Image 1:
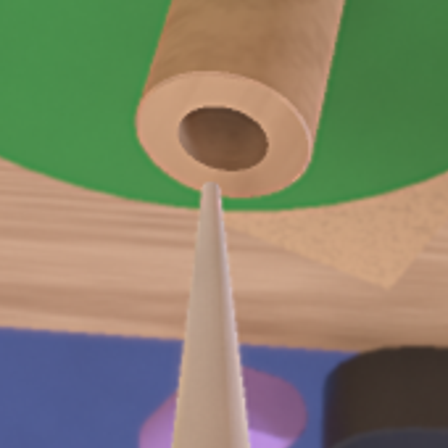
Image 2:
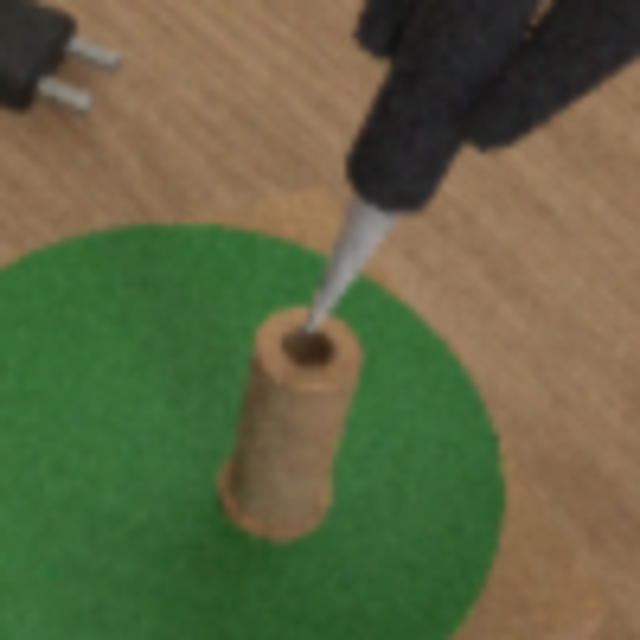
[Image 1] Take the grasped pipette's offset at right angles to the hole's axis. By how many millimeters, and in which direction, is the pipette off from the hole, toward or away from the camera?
1.4 mm away from the camera
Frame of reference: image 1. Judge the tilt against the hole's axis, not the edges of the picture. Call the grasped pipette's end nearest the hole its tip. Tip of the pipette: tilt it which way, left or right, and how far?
11° to the right
